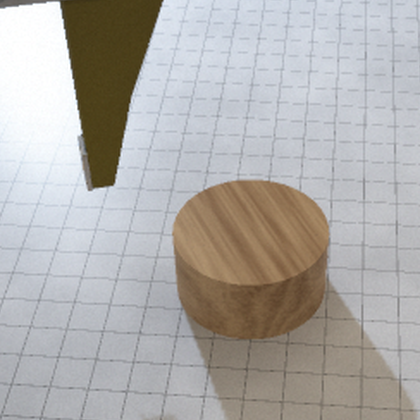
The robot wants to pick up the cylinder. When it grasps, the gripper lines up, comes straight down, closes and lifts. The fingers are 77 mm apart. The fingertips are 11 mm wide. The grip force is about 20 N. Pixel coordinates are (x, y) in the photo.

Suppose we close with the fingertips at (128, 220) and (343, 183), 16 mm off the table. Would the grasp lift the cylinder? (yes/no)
no
